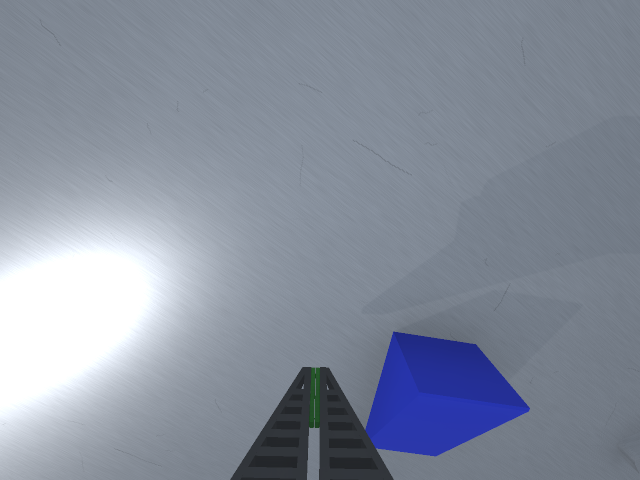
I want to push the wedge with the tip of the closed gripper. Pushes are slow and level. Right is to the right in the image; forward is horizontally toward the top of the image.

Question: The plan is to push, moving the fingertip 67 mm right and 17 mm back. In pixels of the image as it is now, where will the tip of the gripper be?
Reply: [437, 395]

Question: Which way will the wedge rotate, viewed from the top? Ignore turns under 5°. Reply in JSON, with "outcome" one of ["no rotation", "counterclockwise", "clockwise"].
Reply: {"outcome": "clockwise"}
